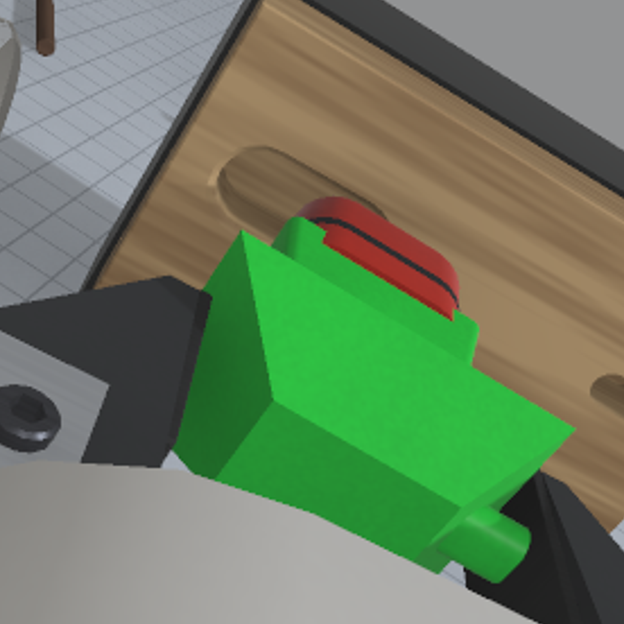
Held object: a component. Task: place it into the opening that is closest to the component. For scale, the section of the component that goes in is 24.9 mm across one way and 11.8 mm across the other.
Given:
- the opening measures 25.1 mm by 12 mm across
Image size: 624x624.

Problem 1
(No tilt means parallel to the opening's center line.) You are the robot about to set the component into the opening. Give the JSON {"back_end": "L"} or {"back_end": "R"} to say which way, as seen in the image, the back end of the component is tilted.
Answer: {"back_end": "L"}

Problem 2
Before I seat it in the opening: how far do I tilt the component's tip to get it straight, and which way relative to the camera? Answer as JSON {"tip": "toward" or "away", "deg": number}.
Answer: {"tip": "away", "deg": 1.5}

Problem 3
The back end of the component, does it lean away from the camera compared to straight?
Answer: Yes

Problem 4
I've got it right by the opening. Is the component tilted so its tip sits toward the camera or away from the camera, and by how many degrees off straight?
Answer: Tip toward the camera, 1.5°

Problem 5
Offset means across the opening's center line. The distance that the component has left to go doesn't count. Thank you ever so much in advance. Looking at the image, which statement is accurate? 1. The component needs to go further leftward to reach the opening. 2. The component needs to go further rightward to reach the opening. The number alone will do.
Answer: 1

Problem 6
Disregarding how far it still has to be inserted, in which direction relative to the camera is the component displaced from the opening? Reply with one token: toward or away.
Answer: away

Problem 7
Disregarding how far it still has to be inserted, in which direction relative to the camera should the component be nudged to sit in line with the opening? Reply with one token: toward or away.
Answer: toward

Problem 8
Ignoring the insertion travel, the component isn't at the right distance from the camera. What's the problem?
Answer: It's too far from the camera.
